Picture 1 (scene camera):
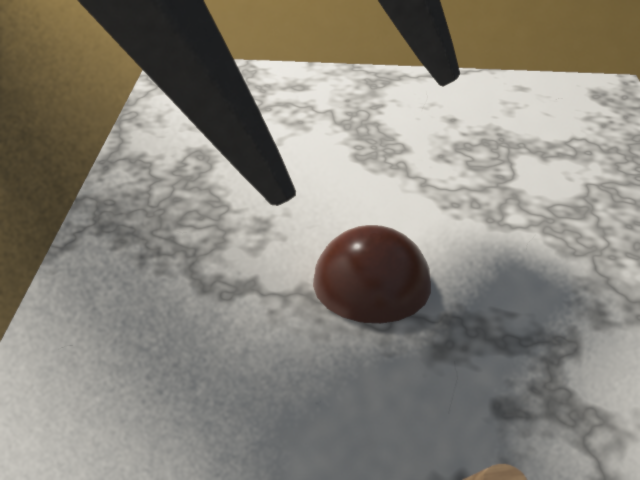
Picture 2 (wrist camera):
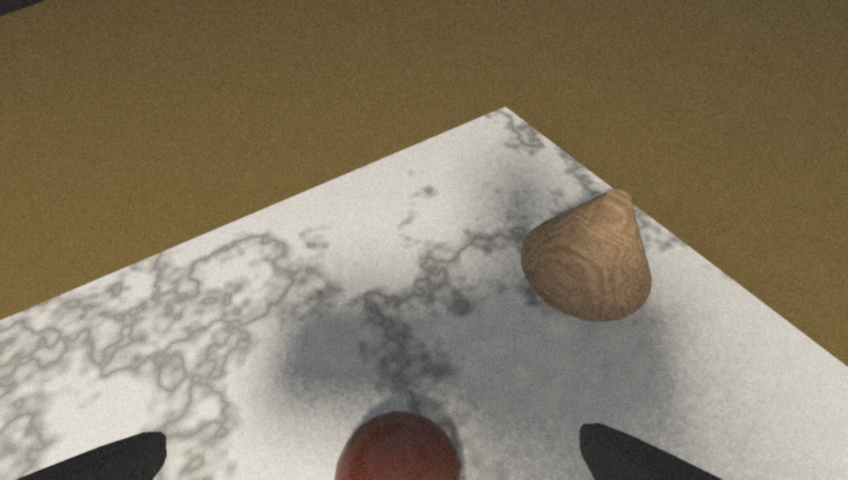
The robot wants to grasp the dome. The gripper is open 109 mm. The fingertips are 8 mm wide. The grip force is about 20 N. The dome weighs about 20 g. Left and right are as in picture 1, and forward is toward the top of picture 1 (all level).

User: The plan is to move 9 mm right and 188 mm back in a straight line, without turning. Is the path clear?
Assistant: Yes
